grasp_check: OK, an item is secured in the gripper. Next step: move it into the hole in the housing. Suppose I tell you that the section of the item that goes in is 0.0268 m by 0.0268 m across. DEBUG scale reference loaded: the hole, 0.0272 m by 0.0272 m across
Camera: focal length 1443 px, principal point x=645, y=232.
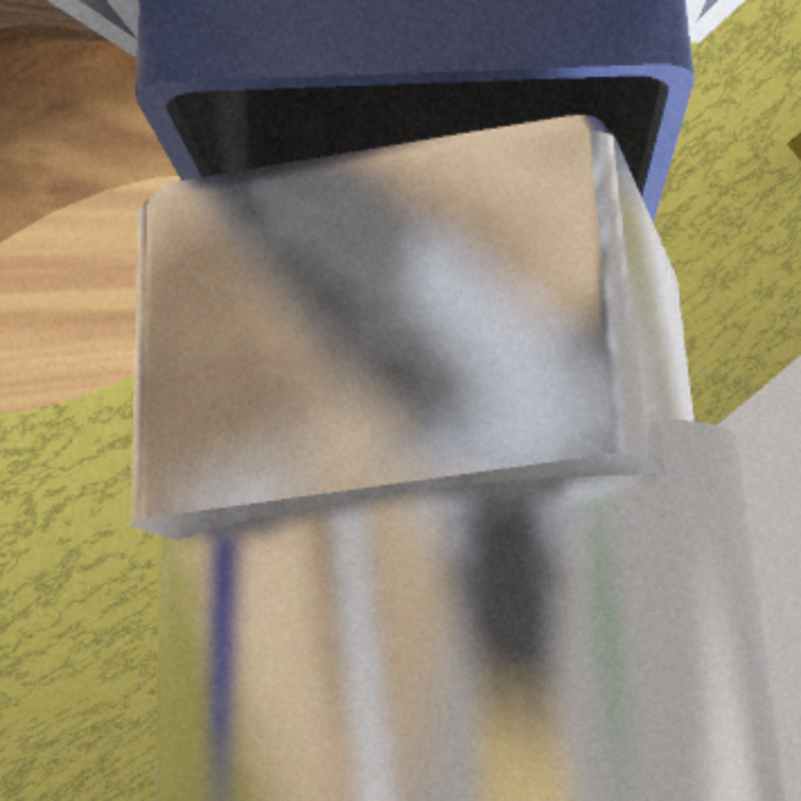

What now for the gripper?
Tilt the item's rear end 2.1° further from the camera, pivoting on its tip. Roll it 14.4° clockwise, as seen from its rear end. Shift the item 1.6 mm further from the camera. Then slide it straight in.
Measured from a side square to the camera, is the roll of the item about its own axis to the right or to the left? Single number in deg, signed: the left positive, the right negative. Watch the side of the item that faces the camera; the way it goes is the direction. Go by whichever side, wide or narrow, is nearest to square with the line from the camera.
15.7
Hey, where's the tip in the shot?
x=436, y=230
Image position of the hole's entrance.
x=432, y=177
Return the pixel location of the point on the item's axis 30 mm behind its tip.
x=464, y=739
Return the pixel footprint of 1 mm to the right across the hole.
15.8
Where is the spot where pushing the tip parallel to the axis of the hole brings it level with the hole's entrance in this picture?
x=433, y=168
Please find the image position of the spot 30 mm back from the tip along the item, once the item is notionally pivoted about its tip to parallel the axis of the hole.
x=456, y=740
